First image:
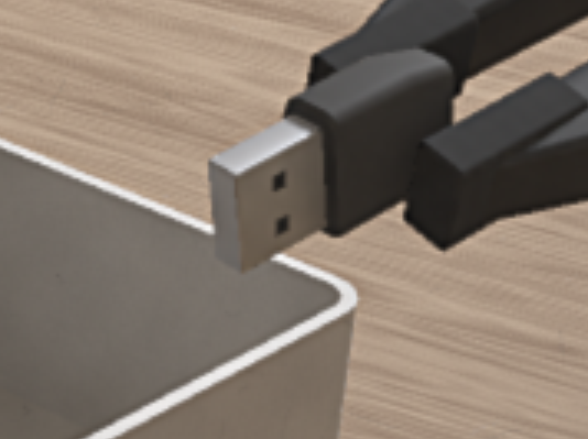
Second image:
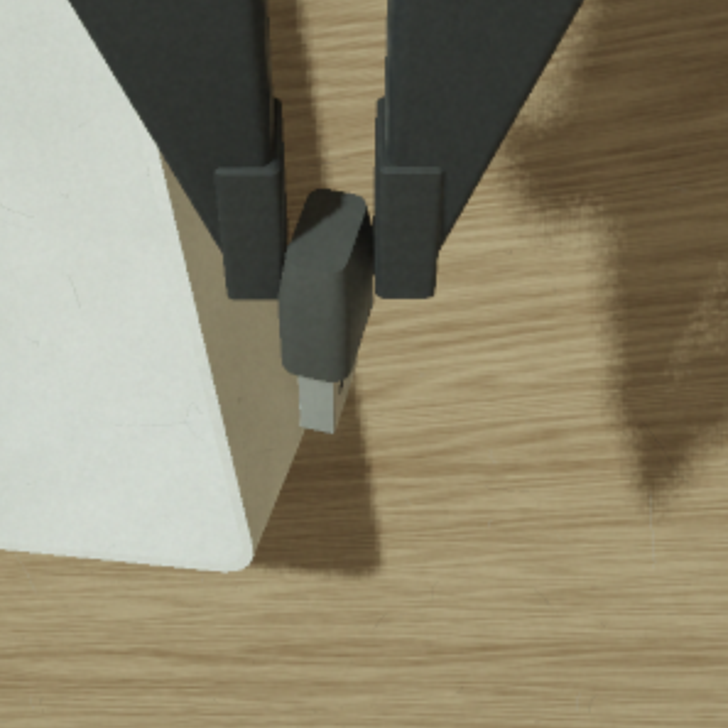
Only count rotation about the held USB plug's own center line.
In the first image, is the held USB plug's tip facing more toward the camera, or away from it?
Toward
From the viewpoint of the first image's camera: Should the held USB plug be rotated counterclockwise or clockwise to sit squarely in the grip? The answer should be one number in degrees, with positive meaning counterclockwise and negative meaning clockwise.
-15
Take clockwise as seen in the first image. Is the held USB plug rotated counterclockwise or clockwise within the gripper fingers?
Counterclockwise
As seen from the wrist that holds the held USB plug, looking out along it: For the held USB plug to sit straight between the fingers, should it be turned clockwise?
No
